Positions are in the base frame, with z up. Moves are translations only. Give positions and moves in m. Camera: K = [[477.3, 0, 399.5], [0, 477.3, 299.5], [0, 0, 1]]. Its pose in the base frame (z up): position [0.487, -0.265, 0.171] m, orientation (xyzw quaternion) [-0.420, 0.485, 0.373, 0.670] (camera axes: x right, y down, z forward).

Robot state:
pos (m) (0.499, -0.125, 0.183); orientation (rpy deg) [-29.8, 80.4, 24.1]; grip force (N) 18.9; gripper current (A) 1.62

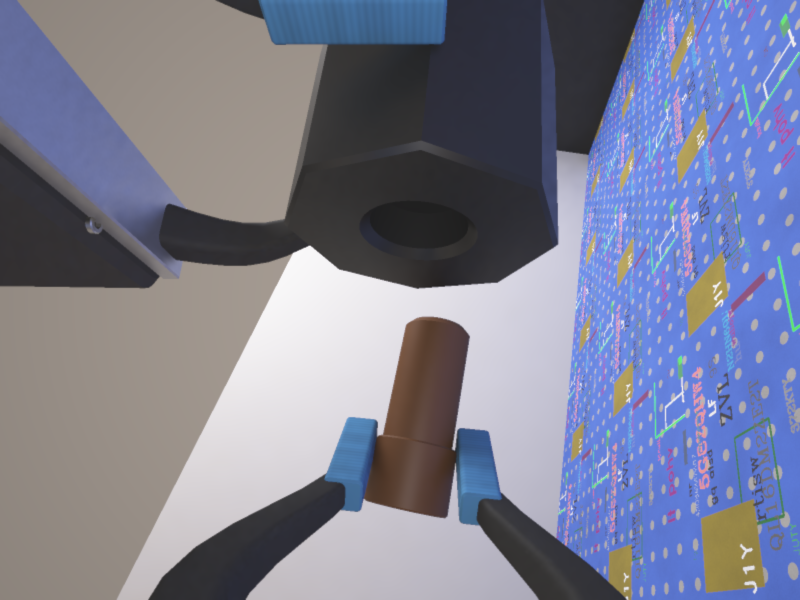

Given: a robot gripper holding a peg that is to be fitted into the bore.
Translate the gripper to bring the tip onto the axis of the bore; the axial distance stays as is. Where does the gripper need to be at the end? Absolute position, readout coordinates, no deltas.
(0.498, -0.178, 0.186)

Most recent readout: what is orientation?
[-29.8, 80.4, 24.1]
